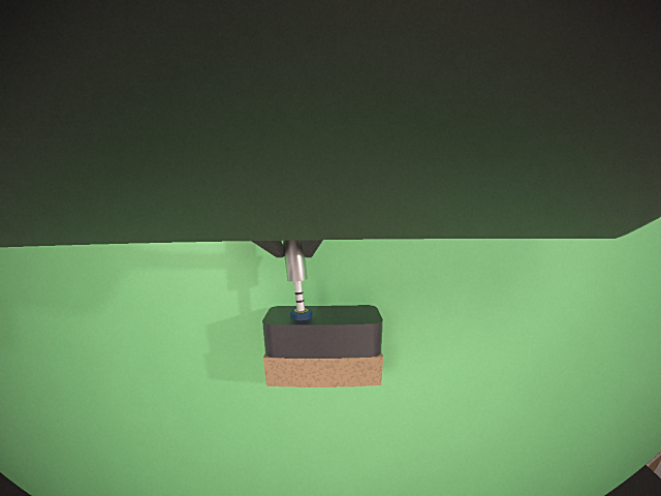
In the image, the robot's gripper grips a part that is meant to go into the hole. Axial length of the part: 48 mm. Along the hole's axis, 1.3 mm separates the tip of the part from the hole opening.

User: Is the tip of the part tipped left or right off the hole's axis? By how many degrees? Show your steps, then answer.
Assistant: Tip at [301, 310]
30 mm back along its center line: [293, 242]
If it were straight, that would be at [299, 242]
The difference has a component of 6.0 px left
At about 2.38 px/mm, that's 6.0 / 2.38 = 2.5 mm
Its tail end leans asin(2.5 / 30) = 5° that way, so its tip points right
Answer: Right, 5°
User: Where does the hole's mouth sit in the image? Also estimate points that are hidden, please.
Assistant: [301, 310]
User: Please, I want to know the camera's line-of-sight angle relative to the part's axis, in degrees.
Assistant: 75°
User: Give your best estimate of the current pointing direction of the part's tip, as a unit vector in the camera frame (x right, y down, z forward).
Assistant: [0.10, 0.99, 0.07]
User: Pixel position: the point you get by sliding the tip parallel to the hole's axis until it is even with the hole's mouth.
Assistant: [301, 313]
